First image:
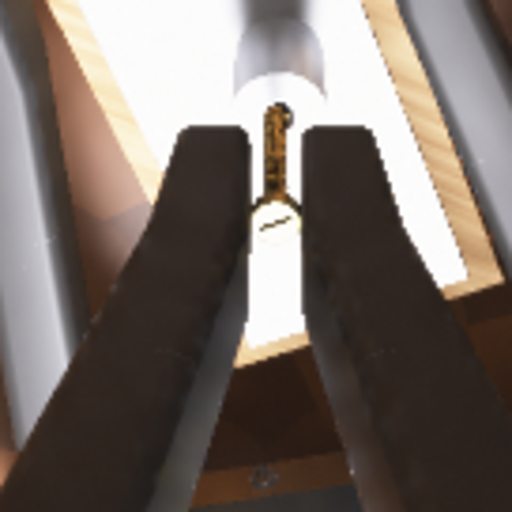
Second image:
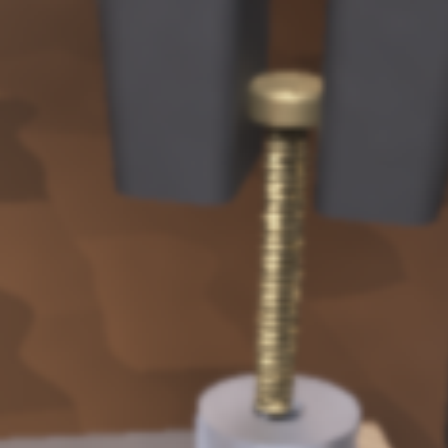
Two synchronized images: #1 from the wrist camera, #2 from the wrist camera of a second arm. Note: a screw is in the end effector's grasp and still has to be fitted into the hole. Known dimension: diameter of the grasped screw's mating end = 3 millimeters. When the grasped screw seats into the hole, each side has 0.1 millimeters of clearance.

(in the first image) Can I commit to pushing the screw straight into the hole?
Yes. It's lined up and straight, so guide it straight in.
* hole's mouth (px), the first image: (279, 117)
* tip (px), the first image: (275, 115)
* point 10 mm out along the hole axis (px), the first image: (279, 158)
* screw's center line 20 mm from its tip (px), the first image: (275, 202)
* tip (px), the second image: (273, 404)
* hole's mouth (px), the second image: (279, 408)
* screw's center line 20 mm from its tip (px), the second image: (287, 144)
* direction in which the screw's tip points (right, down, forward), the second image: [-0.02, 0.89, 0.46]
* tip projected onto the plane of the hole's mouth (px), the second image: (273, 406)
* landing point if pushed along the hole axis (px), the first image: (275, 115)
